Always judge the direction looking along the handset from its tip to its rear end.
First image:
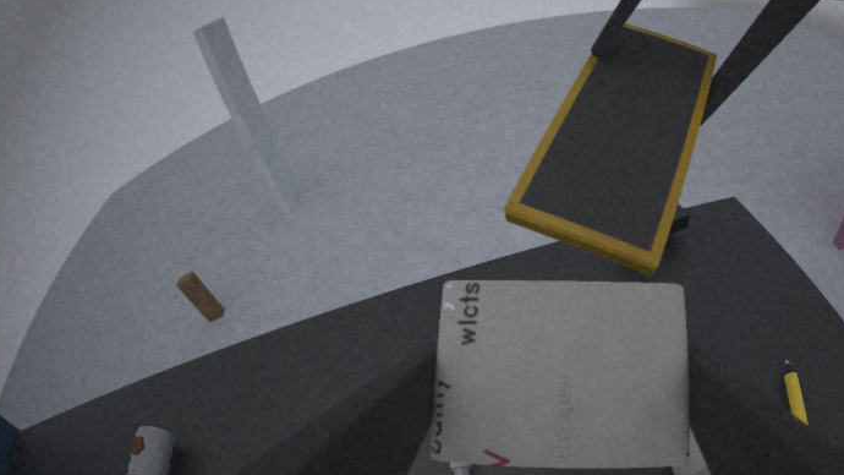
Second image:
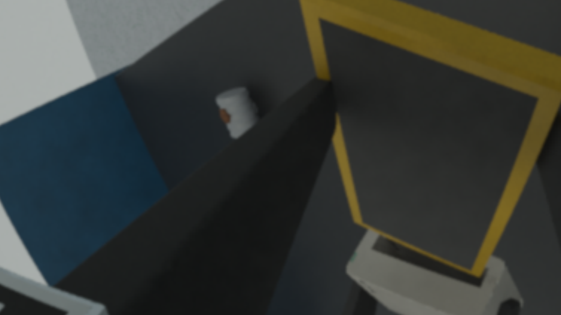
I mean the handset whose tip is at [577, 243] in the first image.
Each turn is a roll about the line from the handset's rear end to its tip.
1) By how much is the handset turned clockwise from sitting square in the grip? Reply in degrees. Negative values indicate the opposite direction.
-22
